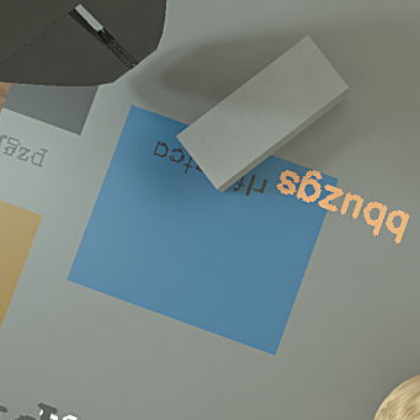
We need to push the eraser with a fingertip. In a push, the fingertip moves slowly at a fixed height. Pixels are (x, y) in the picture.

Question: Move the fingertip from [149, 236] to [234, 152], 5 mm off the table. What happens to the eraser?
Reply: It slides along with almost no turn.
